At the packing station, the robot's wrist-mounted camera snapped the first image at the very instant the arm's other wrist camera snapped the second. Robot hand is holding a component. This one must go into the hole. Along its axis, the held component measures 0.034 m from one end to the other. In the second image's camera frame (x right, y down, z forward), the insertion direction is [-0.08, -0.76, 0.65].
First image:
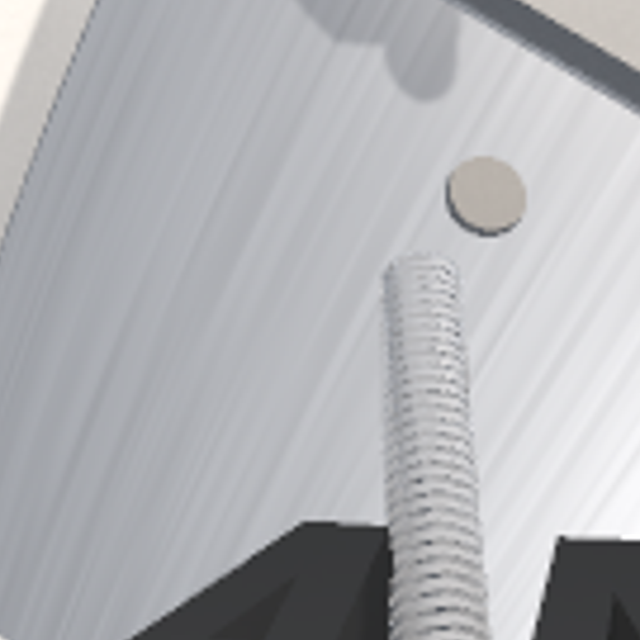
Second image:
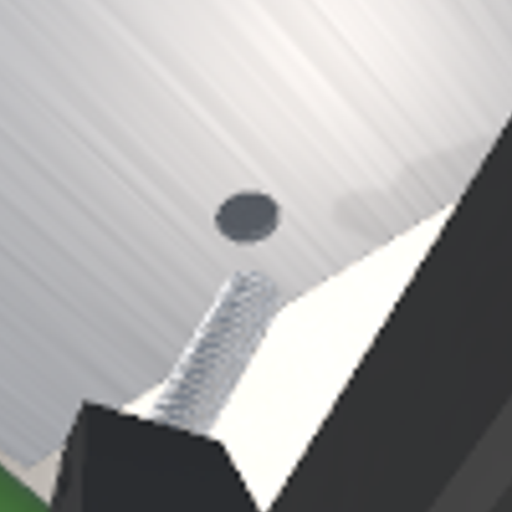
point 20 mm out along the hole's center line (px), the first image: x=417, y=299
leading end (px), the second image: x=254, y=292

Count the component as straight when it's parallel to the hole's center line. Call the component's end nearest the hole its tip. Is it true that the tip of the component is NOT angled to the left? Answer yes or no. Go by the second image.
yes

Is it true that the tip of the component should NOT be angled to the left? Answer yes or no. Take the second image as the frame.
no

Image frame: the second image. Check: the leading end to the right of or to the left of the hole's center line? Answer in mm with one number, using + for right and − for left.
-0.4
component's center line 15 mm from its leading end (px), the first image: x=429, y=472
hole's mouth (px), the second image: x=248, y=217
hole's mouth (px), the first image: x=485, y=197
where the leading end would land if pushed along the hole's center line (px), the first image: x=464, y=214
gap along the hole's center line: 13.1 mm
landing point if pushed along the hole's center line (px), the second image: x=241, y=200
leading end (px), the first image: x=420, y=278
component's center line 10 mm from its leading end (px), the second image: x=208, y=373
